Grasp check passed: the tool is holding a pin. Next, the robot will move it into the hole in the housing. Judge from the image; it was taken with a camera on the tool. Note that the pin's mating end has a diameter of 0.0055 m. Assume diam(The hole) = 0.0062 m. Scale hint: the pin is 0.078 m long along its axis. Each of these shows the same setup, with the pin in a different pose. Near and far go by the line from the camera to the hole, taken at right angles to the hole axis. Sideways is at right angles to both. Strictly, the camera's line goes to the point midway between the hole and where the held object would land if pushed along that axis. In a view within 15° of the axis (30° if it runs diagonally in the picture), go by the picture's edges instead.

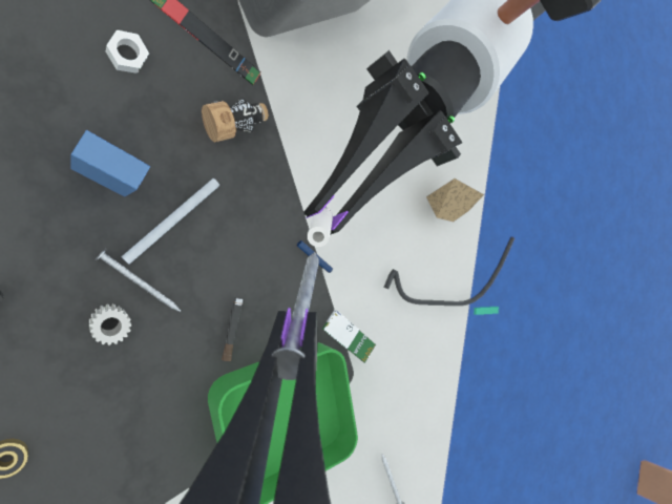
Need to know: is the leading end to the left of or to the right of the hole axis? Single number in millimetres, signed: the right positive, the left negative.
0.0
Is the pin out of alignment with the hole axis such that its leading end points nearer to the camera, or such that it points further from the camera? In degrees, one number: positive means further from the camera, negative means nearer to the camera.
0
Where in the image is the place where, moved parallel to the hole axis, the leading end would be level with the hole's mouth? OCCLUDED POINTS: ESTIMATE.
x=318, y=237
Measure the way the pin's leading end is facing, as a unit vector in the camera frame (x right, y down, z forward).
[0.06, -0.44, 0.90]

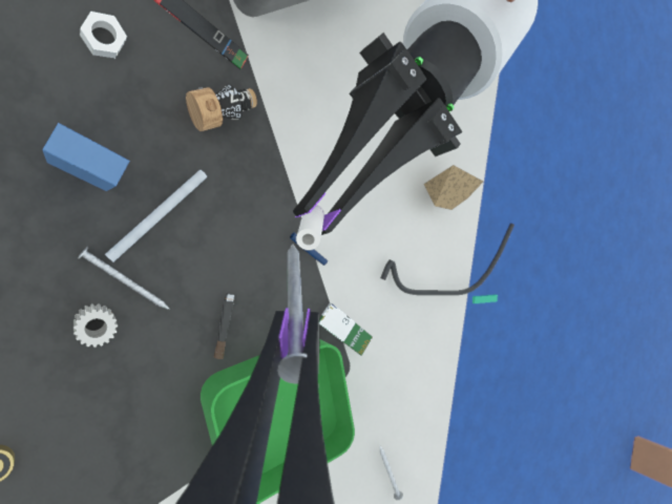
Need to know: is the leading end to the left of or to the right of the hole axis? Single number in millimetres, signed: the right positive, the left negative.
-6.5
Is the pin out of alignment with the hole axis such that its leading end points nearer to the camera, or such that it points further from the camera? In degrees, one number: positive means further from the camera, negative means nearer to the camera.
0
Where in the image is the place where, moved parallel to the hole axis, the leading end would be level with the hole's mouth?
x=294, y=240
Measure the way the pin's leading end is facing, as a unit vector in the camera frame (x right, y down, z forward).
[-0.11, -0.51, 0.85]

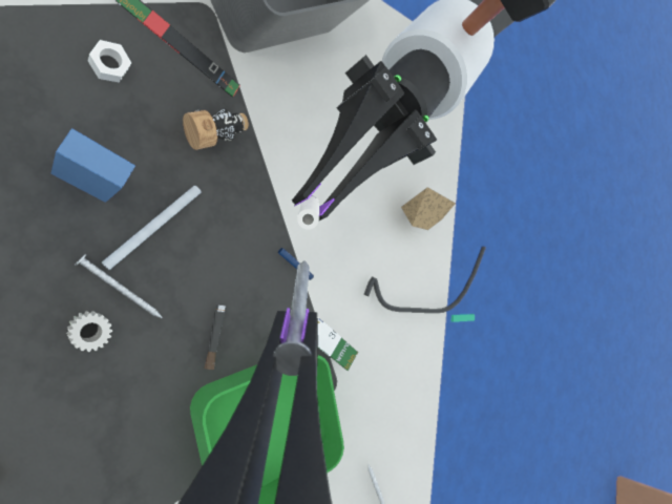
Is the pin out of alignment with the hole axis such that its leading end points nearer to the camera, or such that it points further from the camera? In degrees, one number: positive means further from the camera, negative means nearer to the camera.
0
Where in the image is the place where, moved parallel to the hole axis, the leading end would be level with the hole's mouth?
x=307, y=240
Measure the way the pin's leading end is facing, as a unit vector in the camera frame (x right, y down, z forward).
[-0.02, -0.37, 0.93]

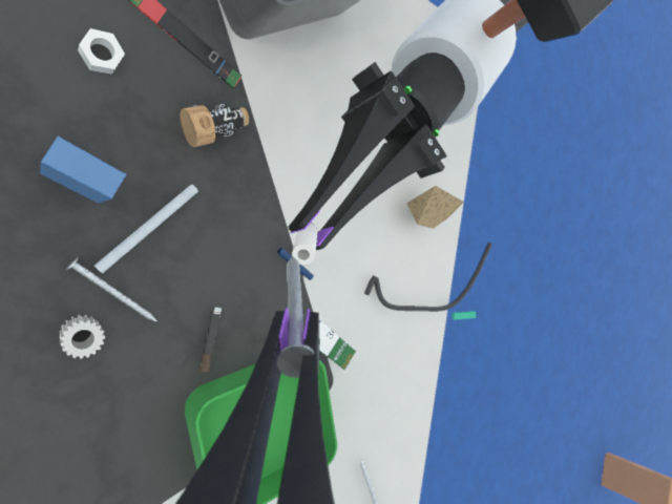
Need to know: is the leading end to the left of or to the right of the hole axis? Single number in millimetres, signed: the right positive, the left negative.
-4.9
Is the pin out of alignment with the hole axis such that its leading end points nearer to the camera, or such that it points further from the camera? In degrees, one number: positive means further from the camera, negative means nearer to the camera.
4
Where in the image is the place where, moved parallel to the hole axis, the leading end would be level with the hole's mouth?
x=295, y=247
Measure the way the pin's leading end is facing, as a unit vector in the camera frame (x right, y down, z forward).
[-0.11, -0.40, 0.91]

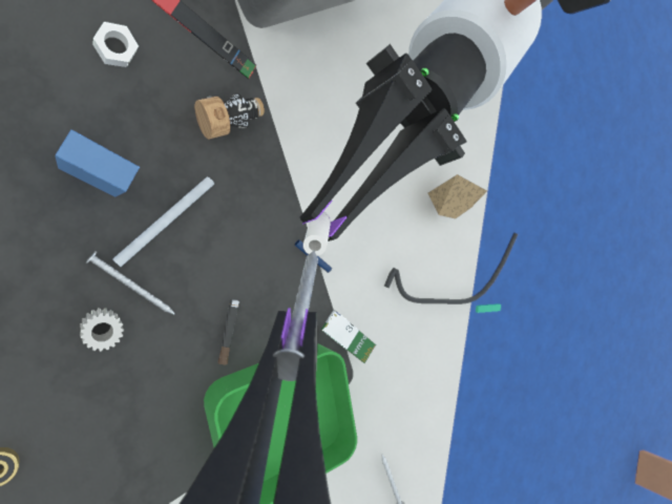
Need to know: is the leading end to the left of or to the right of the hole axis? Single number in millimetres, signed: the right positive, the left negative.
0.0
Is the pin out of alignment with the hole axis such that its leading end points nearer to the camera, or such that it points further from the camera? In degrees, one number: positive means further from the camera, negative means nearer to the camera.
0
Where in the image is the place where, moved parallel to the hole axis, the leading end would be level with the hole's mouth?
x=314, y=245
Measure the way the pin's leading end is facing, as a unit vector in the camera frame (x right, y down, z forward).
[0.05, -0.46, 0.89]

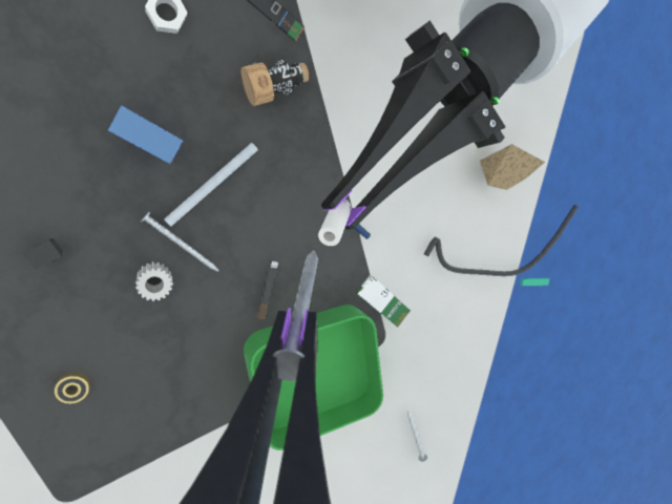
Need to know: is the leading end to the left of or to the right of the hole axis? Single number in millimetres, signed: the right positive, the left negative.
-4.2
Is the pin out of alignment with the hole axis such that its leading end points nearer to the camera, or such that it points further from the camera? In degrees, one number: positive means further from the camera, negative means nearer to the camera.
11
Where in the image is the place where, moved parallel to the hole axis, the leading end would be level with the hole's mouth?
x=322, y=231
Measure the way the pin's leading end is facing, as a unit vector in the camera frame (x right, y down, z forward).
[0.05, -0.46, 0.89]

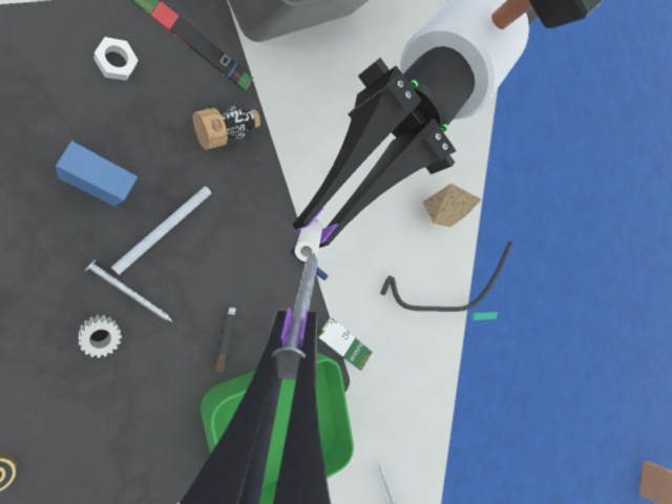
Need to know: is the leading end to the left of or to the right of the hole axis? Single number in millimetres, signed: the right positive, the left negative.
3.8
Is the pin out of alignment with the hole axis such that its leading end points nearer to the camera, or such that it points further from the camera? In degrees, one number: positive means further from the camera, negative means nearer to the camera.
0
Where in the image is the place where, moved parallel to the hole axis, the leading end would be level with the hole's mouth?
x=315, y=244
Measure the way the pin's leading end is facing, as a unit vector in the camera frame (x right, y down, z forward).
[0.05, -0.44, 0.90]

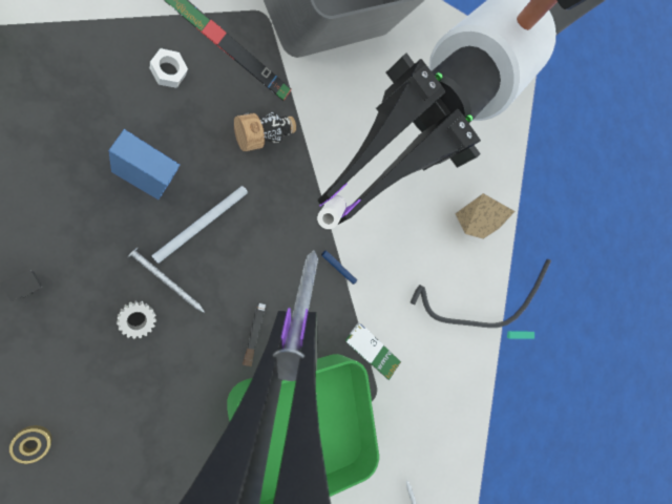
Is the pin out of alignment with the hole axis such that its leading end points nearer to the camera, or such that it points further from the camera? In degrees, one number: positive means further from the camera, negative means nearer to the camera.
-3
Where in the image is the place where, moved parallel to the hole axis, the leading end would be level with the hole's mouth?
x=323, y=233
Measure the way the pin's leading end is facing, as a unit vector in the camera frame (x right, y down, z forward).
[0.05, -0.46, 0.89]
